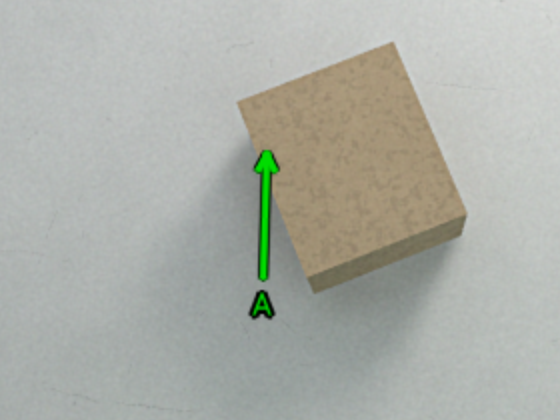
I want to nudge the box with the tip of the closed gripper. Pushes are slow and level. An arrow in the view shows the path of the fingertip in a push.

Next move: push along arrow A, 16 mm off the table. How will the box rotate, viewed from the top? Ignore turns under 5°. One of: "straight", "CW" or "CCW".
CW
